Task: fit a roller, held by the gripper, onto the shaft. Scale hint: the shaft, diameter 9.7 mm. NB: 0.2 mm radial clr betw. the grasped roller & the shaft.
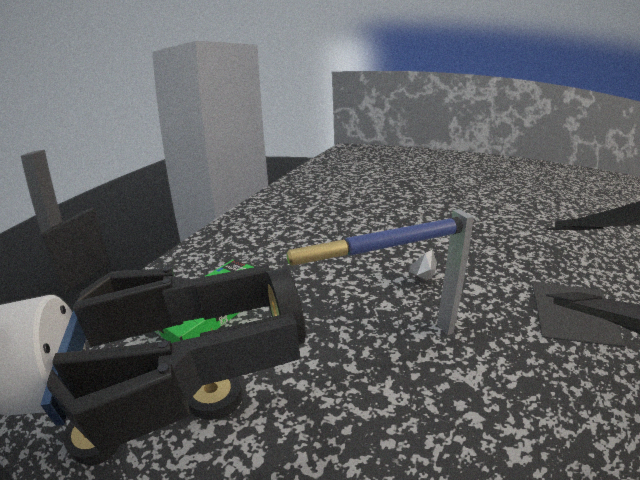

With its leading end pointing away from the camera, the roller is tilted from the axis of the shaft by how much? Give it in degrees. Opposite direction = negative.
+1

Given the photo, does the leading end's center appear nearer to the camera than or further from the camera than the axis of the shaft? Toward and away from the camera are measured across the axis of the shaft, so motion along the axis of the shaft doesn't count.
nearer

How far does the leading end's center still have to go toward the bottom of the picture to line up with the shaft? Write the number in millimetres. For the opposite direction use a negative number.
-26.6

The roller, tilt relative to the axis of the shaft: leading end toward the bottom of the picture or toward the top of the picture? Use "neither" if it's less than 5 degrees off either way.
neither

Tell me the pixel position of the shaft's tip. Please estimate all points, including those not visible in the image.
(287, 258)

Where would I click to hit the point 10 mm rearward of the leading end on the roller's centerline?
(275, 310)

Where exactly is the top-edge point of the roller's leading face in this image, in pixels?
(285, 267)

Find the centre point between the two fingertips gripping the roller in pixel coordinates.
(282, 307)

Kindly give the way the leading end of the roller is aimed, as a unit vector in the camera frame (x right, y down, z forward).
[0.94, -0.19, 0.28]

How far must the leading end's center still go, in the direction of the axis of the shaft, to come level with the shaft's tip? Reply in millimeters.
5.6 mm

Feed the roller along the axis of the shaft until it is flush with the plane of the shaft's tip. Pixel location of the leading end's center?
(304, 303)
